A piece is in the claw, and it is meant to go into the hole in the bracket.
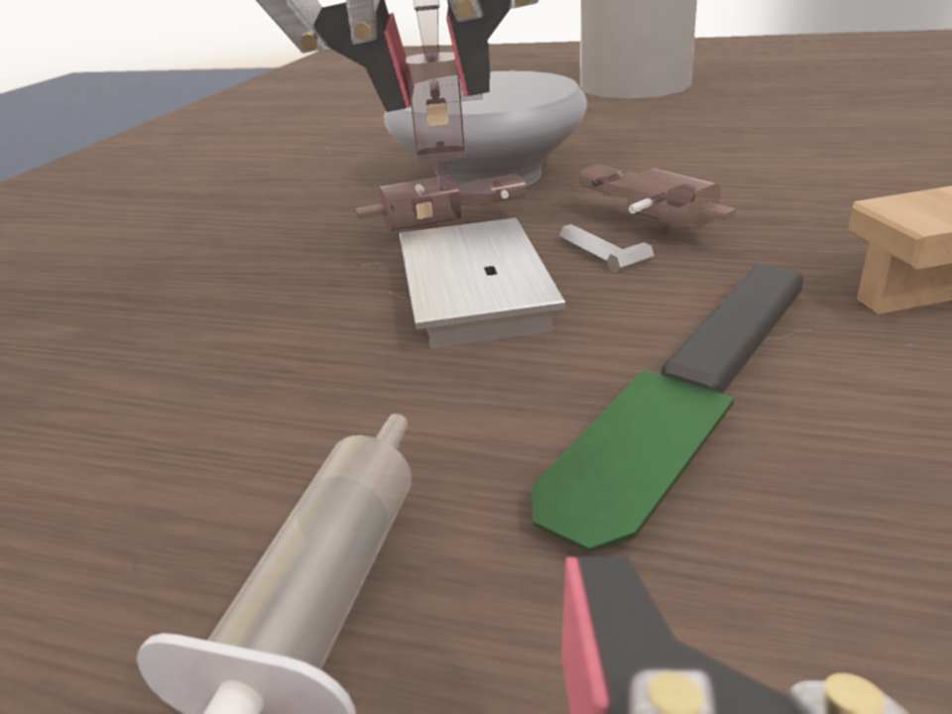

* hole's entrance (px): (490, 270)
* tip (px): (444, 188)
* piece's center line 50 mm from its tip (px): (427, 12)
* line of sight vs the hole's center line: 65 deg
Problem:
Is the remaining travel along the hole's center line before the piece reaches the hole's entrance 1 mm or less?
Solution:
no
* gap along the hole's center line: 25 mm
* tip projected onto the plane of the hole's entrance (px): (451, 260)
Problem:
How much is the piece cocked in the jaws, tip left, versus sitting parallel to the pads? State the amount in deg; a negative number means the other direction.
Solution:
7
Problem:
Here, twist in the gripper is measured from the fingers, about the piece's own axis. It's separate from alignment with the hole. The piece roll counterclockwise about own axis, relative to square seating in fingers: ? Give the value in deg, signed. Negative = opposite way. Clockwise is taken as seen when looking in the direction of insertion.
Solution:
9
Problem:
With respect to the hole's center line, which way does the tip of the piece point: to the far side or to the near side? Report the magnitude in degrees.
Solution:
near side, 2 deg
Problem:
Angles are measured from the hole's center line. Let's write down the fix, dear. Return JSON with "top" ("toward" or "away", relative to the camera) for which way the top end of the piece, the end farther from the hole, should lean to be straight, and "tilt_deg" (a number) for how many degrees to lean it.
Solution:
{"top": "toward", "tilt_deg": 2}
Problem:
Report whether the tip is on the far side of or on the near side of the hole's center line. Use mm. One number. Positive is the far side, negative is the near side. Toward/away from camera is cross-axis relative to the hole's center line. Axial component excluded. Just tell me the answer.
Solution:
10
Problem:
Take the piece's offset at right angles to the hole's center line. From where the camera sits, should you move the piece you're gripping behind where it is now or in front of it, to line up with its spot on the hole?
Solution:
In front
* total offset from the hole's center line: 16 mm
